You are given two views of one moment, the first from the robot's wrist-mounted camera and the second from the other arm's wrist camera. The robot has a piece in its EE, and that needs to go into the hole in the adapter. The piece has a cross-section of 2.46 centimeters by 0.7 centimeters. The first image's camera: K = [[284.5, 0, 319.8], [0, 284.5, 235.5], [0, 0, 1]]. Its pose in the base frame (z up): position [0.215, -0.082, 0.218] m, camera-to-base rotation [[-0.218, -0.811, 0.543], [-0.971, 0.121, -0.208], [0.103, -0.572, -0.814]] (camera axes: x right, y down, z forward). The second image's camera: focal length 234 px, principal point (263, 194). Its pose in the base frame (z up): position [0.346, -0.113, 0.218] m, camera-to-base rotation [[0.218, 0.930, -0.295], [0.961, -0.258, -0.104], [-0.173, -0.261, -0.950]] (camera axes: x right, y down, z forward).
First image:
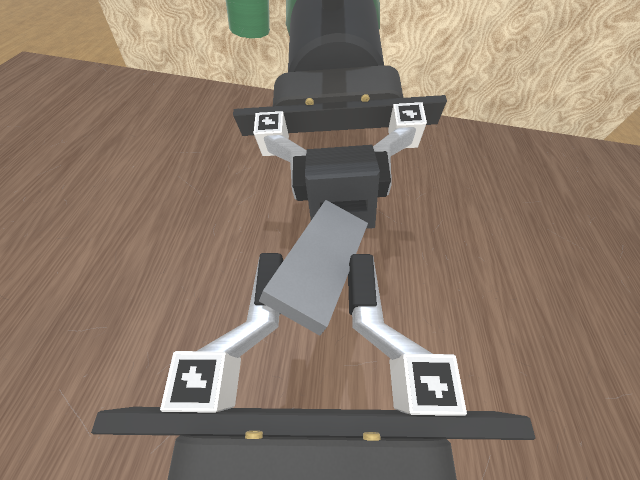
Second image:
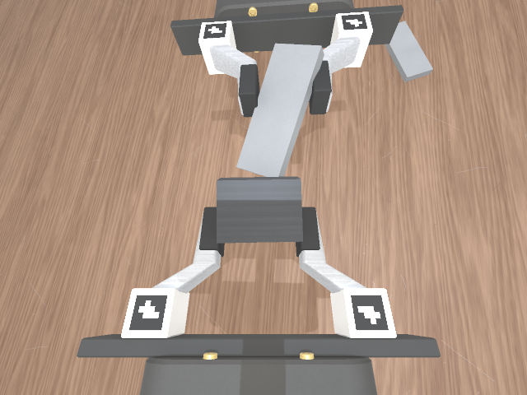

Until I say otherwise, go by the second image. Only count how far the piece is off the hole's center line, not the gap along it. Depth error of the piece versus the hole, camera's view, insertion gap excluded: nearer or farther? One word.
farther

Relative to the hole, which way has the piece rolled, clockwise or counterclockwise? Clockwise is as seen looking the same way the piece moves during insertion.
Clockwise

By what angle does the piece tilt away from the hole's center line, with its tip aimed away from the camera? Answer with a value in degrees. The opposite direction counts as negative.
10

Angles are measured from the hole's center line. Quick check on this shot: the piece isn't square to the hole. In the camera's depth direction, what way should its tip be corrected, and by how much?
Toward the camera, 10°

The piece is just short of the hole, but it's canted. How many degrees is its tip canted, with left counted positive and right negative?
+19°

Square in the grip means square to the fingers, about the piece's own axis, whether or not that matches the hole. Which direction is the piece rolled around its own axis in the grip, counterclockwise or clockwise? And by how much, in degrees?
22 degrees clockwise

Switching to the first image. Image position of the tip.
(344, 216)

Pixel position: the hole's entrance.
(343, 207)

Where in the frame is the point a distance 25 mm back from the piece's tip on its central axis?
(329, 244)

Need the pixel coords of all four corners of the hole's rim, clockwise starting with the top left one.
(318, 202), (368, 199), (367, 211), (319, 214)

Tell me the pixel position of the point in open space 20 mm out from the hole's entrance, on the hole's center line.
(346, 233)

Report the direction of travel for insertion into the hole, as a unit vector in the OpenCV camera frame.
[0.00, -0.71, 0.71]

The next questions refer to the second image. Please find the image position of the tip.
(258, 174)

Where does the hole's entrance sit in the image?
(258, 182)

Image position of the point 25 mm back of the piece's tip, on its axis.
(273, 128)

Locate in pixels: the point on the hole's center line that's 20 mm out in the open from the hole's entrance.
(258, 144)

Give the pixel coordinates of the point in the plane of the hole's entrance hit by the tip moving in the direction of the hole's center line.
(258, 183)

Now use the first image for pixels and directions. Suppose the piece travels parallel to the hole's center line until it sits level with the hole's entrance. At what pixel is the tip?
(343, 210)
